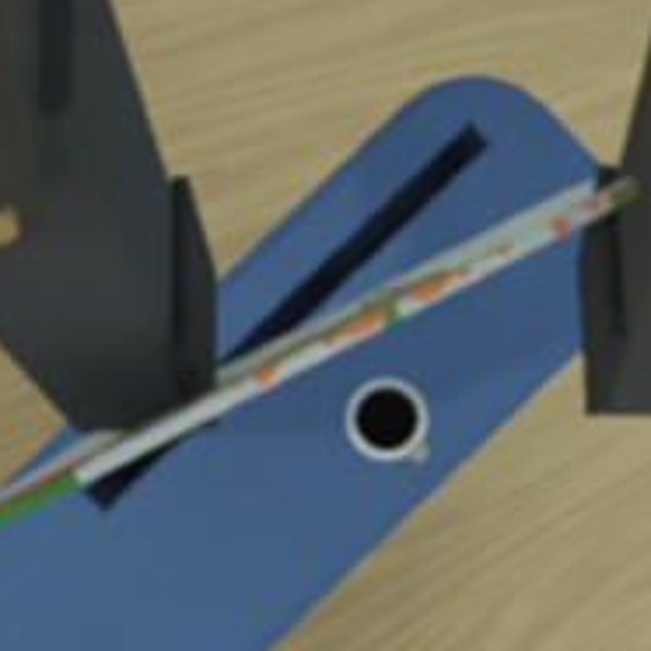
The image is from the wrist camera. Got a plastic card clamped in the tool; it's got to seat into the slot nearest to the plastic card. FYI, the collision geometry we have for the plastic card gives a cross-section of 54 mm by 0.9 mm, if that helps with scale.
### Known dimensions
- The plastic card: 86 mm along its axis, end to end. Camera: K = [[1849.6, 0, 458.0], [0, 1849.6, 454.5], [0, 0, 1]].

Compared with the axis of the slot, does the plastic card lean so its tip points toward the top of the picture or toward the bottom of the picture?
Up

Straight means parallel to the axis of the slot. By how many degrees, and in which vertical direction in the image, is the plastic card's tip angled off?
5° up

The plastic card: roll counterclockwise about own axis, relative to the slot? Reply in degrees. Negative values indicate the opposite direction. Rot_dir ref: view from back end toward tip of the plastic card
-16

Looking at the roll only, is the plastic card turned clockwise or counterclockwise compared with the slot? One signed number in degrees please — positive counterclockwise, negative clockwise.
-16

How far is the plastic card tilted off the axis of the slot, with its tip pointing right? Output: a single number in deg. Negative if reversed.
0

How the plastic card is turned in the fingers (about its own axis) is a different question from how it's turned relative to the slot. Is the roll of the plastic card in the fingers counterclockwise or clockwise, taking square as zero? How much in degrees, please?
26° counterclockwise

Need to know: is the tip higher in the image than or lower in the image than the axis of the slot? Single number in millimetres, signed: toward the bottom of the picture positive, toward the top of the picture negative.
1.0

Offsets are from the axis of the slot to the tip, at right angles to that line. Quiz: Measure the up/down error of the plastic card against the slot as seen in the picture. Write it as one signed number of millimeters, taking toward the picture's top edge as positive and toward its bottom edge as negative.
-1.0 mm
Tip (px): (328, 318)
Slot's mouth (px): (287, 316)
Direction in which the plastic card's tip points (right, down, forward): [-0.06, -0.10, 0.99]
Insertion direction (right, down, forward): [-0.06, -0.01, 1.00]
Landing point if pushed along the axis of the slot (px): (329, 325)
